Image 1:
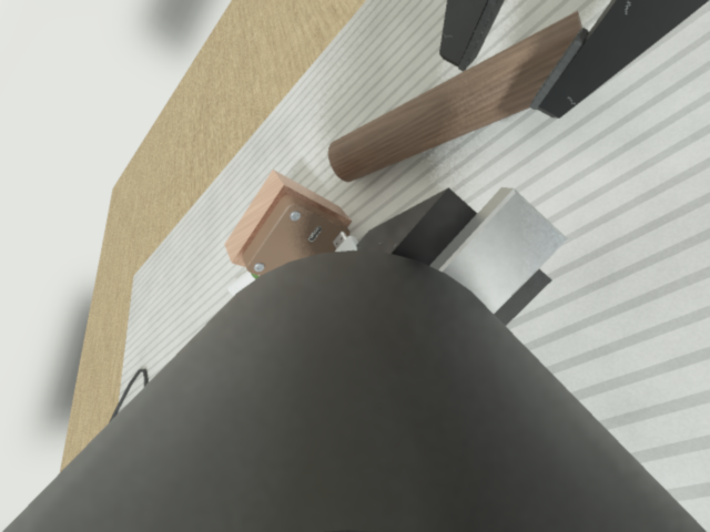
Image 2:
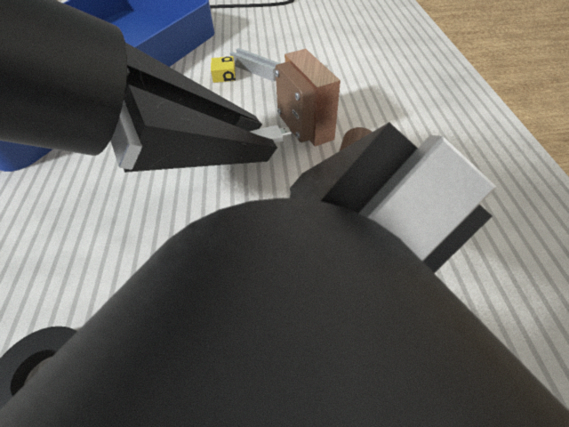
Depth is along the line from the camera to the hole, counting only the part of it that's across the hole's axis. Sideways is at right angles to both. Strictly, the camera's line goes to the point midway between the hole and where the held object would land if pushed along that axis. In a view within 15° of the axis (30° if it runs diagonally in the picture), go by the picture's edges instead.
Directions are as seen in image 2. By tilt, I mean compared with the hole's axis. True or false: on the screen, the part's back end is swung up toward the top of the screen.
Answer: True
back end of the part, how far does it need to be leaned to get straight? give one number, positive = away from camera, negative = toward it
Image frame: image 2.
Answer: -5°
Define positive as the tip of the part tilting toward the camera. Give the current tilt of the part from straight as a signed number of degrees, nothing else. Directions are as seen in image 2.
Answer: 5
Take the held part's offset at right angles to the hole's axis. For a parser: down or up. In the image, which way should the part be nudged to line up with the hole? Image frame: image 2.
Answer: up
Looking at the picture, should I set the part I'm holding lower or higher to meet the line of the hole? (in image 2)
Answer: higher
